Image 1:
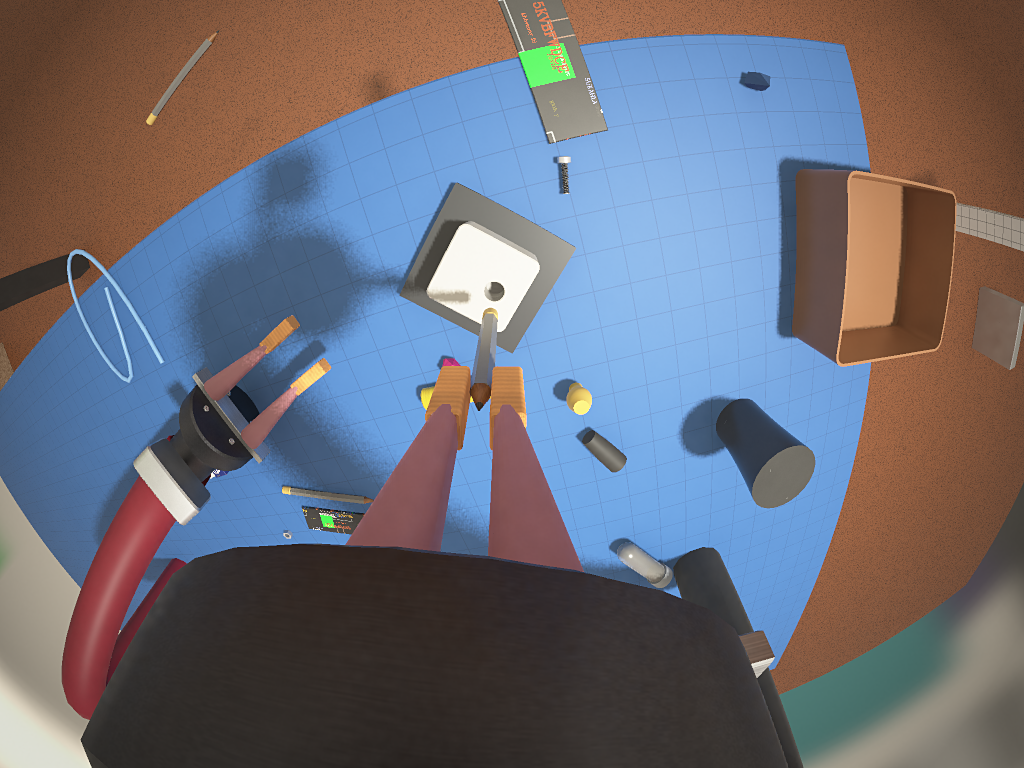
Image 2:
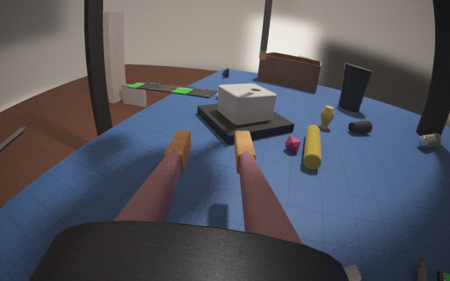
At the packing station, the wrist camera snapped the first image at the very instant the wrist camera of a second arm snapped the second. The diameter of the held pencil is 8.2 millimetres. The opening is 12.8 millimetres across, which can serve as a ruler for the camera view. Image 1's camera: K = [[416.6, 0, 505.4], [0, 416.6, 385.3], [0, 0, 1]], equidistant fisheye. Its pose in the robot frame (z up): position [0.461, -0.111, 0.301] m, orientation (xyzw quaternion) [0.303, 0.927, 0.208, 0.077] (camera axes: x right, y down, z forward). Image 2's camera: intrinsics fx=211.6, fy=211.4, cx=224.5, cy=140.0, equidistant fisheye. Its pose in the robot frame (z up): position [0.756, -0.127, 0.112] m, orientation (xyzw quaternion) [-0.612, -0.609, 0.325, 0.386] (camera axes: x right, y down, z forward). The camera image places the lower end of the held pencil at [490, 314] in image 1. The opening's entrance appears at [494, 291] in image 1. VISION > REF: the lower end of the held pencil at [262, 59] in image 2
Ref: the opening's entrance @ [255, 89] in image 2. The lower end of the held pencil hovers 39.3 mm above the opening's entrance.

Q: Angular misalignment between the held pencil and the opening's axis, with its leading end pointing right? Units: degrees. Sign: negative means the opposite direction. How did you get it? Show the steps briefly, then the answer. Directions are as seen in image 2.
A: Leading end at [262, 59]
50 mm back along its center line: [267, 18]
If it were straight, that would be at [266, 18]
The difference has a component of 0.3 px right
At about 0.88 px/mm, that's 0.3 / 0.88 = 0.3 mm
Its rear end leans asin(0.3 / 50) = 0° that way
=> 0

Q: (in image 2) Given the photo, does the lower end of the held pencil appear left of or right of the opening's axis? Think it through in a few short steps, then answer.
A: Leading end at [262, 59], opening at [255, 89]
Gap along the axis ≈ 39.3 mm
Pushed straight in, it lands at [258, 90]
Its miss has a component of 2.6 px right
Scale that way ≈ 0.81 px/mm
Offset = 2.6 / 0.81 = 3.2 mm
=> Right
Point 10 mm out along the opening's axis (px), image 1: [493, 295]
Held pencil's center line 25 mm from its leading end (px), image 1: [488, 328]
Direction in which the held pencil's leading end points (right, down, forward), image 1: [0.00, -0.43, 0.90]
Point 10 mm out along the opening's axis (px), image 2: [256, 82]
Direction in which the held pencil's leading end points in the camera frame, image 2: [-0.08, 0.87, 0.48]
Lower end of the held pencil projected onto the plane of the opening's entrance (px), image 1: [493, 297]

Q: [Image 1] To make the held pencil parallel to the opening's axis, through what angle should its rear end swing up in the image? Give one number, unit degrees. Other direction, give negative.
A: 0
